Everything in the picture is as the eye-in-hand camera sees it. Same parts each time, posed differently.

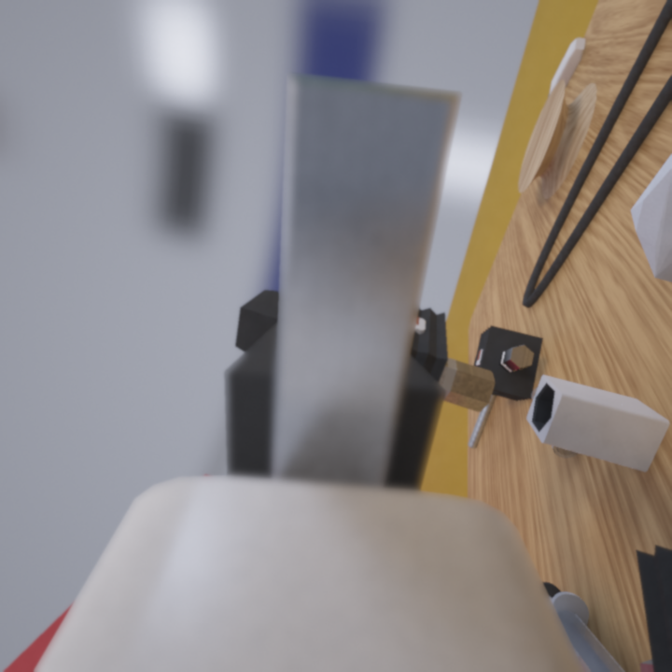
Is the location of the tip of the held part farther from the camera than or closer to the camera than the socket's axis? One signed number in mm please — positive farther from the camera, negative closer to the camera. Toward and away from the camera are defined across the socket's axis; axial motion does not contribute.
-10.7
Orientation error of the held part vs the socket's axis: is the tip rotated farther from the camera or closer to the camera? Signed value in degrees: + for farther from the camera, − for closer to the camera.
2
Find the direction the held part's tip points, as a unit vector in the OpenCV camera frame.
[0.95, 0.30, -0.11]

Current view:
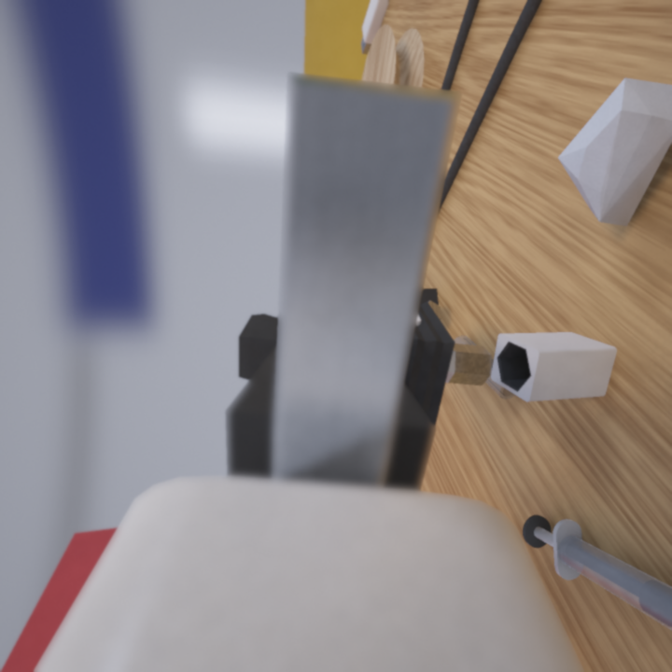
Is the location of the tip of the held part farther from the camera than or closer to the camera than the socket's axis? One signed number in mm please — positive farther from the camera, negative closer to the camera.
3.4
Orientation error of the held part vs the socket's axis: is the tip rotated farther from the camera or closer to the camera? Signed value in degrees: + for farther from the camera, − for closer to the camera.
-12
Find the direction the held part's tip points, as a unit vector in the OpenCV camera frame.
[1.00, 0.09, 0.03]

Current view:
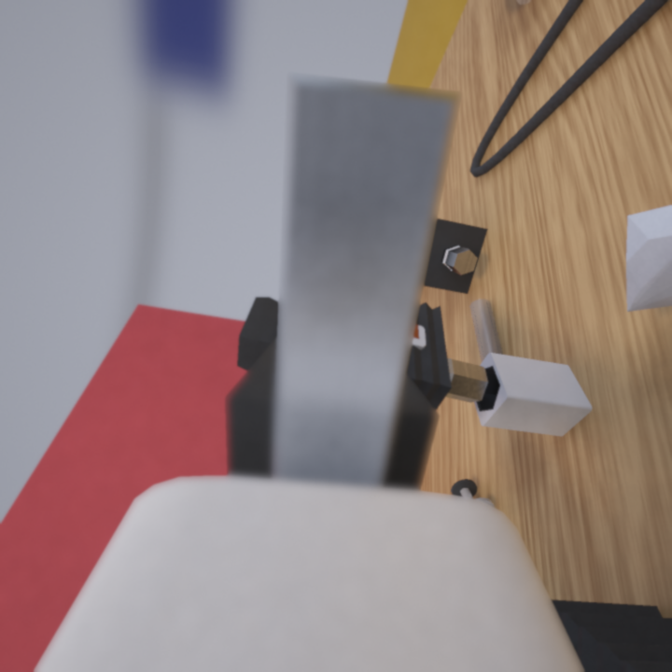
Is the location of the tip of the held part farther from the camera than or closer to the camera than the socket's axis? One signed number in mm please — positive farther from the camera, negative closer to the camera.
-1.4
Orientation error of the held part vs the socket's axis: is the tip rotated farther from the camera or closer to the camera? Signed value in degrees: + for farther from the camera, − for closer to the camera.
-4
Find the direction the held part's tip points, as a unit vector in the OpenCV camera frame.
[0.97, 0.23, 0.06]

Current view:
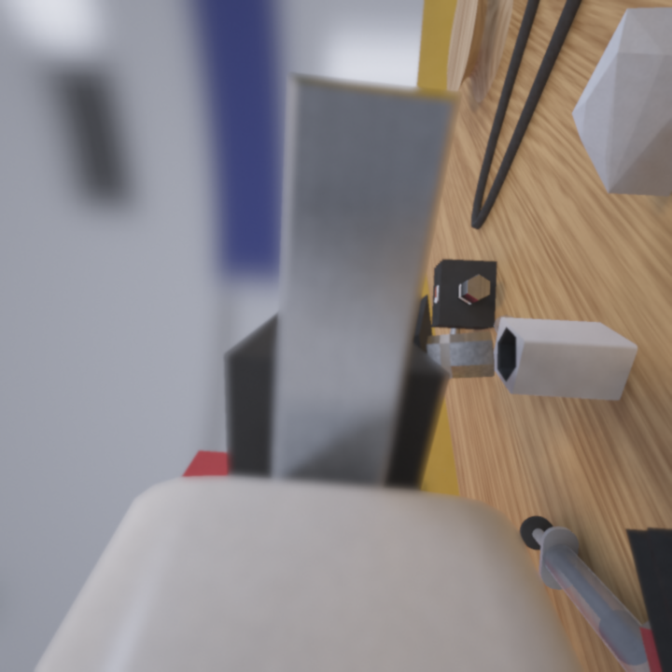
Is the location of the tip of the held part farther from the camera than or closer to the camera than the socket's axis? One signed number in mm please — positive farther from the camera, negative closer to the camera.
-4.7
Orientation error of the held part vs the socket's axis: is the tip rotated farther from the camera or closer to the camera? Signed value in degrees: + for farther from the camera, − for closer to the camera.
-16
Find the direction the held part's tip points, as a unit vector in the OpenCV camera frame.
[0.94, -0.08, -0.32]

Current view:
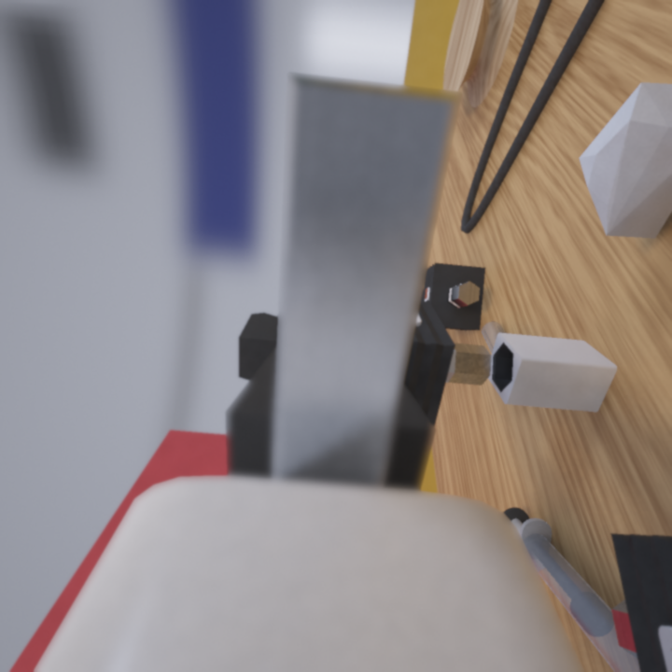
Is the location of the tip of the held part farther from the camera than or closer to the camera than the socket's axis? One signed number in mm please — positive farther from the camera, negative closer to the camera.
0.0
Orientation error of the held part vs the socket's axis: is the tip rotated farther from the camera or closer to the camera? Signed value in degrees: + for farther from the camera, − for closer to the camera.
0
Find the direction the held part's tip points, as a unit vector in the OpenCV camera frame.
[1.00, 0.09, 0.03]

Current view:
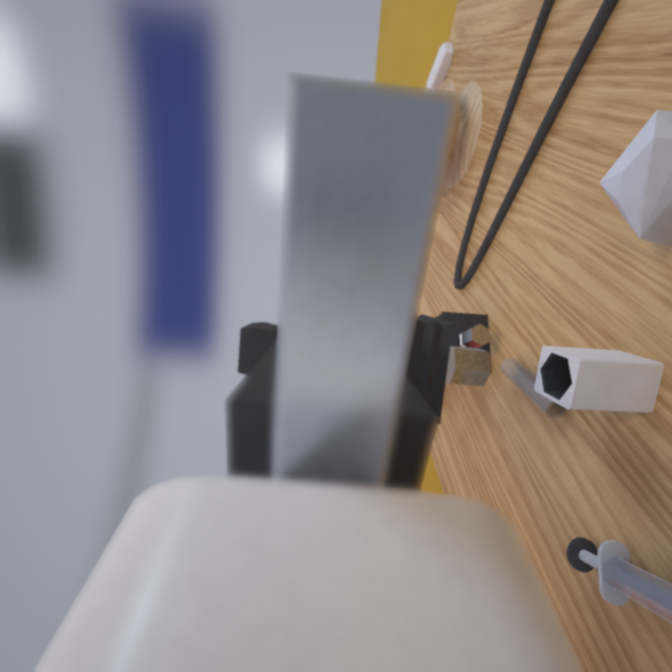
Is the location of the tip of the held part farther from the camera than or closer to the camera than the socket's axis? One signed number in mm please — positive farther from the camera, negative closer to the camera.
-1.0
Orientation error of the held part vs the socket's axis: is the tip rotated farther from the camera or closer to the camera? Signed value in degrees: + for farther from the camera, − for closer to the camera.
-5
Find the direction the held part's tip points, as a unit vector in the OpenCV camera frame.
[1.00, 0.09, 0.03]

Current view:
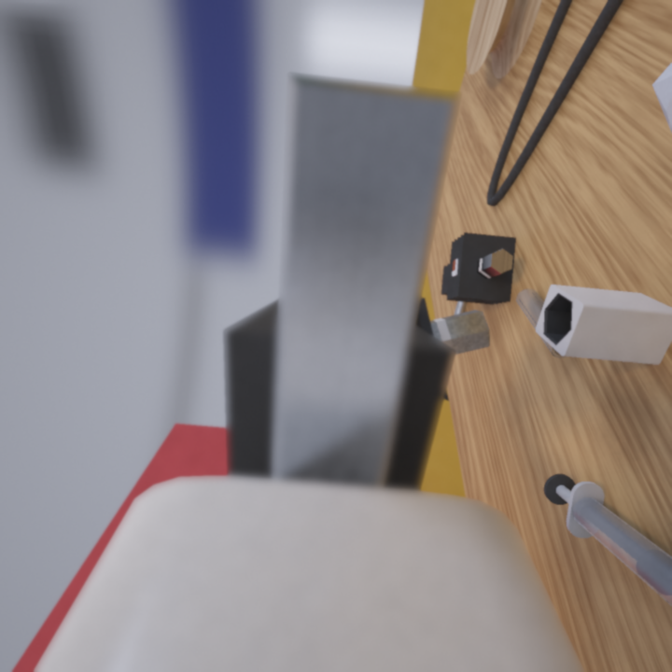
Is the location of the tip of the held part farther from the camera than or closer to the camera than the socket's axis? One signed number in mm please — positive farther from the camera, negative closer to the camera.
0.9
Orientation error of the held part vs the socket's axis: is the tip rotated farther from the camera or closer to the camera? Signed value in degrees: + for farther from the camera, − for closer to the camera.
-7
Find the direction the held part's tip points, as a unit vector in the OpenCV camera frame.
[0.96, -0.24, -0.11]

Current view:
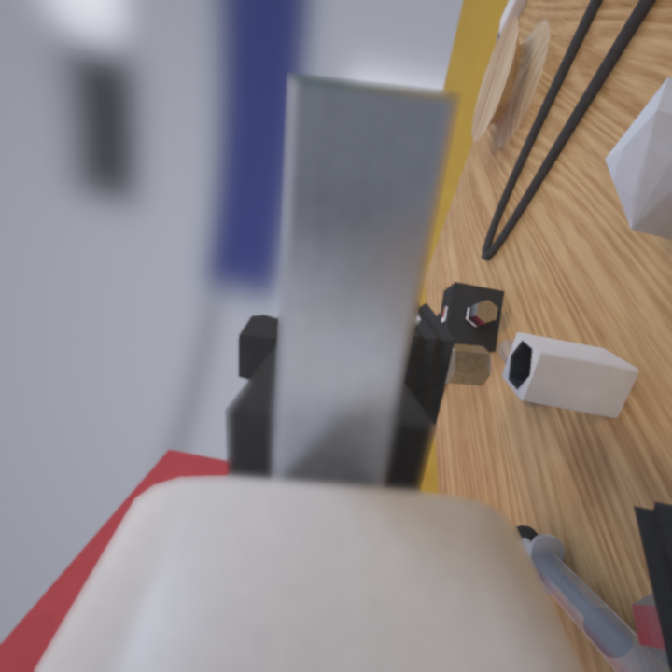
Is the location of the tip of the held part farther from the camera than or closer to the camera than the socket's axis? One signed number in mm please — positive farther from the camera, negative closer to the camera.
1.1
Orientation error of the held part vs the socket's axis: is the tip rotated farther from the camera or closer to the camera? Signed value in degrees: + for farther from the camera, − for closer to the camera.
2
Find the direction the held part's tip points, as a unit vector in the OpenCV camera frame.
[1.00, 0.09, 0.03]
